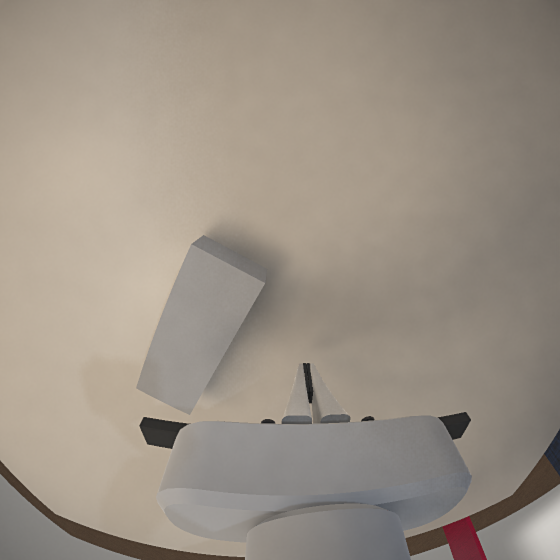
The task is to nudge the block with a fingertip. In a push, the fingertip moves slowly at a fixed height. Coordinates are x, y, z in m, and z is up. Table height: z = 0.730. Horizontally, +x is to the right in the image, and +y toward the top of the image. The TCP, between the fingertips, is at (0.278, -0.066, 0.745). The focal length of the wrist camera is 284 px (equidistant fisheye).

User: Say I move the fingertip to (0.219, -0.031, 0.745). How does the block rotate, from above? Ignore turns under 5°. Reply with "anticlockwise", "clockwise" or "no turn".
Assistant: anticlockwise
